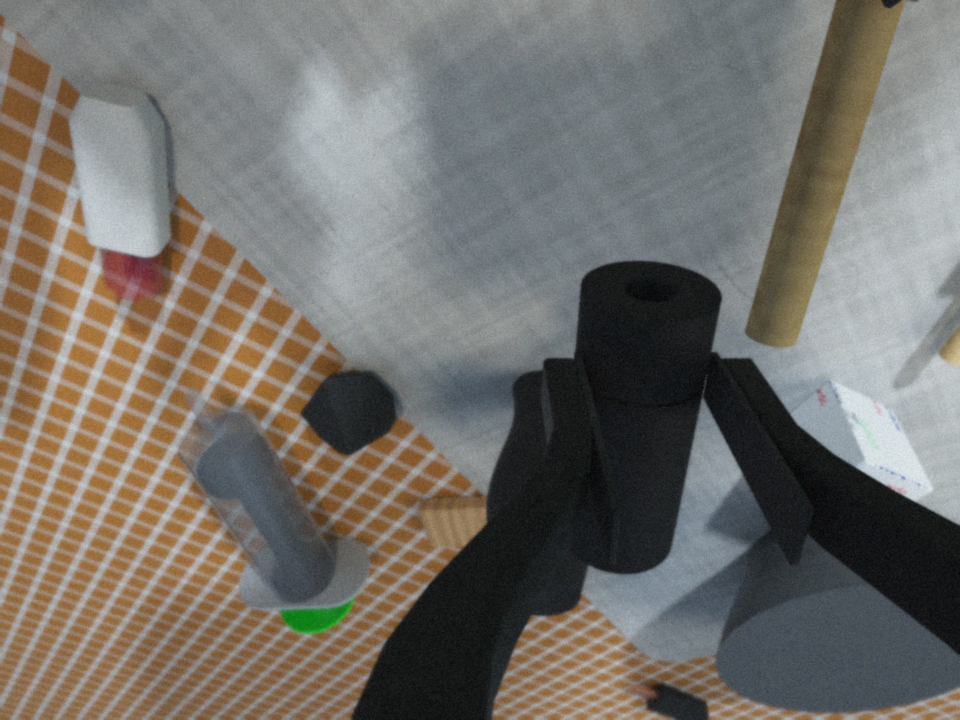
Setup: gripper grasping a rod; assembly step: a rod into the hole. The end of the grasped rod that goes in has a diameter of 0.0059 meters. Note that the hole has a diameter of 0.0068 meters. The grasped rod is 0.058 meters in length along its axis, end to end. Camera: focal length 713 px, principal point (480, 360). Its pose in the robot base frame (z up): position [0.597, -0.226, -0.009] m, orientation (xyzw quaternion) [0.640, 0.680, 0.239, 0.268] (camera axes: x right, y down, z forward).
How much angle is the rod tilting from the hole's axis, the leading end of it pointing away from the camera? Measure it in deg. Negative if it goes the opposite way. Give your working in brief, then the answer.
If it were straight, the rod would be seen about 62° from end-on
It's seen about 66° from end-on
Its tail end leans 66 - 62 = 4° further from the camera, so its leading end points nearer to the camera
Answer: -4
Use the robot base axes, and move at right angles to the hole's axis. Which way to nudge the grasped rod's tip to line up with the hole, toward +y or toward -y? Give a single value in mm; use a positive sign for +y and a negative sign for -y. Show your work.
Move to the right ≈ -15.5 mm, along [-0.09, 0.96, 0.28]
Move further from the camera ≈ 8.5 mm, along [0.15, 0.29, -0.94]
y: -15.5 × 0.96 + 8.5 × 0.29 = -12.4 mm
Answer: -12.4
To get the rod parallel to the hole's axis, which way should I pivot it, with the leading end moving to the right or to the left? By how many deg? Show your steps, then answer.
Leading end at (770, 335)
30 mm back along its center line: (849, 69)
If it were straight, that would be at (836, 70)
The difference has a component of 14.1 px to the right
At about 11.03 px/mm, that's 14.1 / 11.03 = 1.3 mm
Its tail end leans asin(1.3 / 30) = 2° that way, so its leading end points to the left
Answer: right, 2°
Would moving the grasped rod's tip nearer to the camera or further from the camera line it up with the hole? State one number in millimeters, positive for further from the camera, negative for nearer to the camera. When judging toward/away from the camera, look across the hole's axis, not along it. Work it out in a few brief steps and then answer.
Leading end at (770, 335), hole at (650, 288)
Gap along the axis ≈ 0.3 mm
Pushed straight in, it lands at (769, 338)
Its miss has a component of 30.1 px nearer to the camera
Scale that way ≈ 3.53 px/mm
Offset = 30.1 / 3.53 = 8.5 mm
Answer: 8.5
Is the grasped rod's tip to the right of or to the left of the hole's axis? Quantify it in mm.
right, 15.5 mm
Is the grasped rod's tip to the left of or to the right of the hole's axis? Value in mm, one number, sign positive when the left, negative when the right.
-15.5
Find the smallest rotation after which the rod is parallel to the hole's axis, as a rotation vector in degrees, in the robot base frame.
[-1, 3, 3]
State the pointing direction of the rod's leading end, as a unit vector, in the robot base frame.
[0.98, -0.01, 0.22]
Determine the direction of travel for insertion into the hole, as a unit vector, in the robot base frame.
[0.98, 0.05, 0.17]
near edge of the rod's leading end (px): (770, 346)
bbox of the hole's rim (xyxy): [625, 278, 675, 300]
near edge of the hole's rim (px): (646, 299)
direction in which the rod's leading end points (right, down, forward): [-0.06, 0.87, 0.49]
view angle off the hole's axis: 64°
